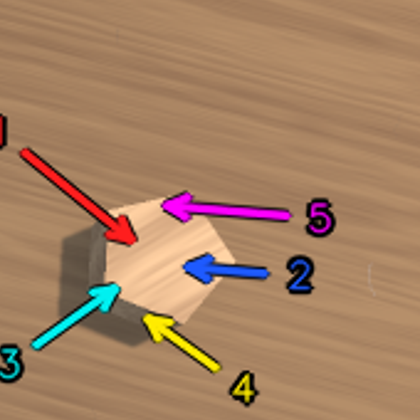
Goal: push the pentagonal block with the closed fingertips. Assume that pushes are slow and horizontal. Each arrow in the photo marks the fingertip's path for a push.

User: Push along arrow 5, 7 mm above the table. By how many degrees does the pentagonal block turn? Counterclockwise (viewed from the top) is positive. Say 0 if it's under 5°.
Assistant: 24
